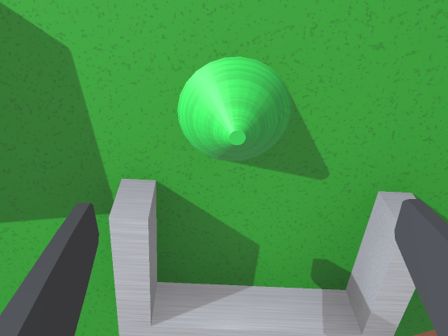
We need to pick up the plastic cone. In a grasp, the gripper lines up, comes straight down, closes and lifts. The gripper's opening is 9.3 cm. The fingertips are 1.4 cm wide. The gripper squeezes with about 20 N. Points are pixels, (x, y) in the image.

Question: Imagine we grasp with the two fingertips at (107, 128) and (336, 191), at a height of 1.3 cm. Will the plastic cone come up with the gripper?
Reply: No
